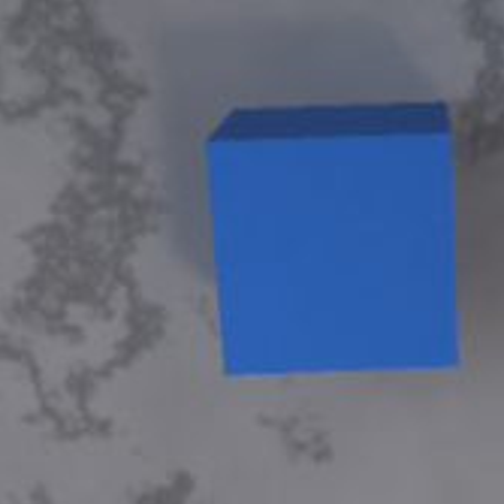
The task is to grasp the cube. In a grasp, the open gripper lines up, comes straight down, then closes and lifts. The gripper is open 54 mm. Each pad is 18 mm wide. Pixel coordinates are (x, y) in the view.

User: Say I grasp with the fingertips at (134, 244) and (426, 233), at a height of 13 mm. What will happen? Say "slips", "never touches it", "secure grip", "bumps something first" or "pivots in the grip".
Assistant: bumps something first
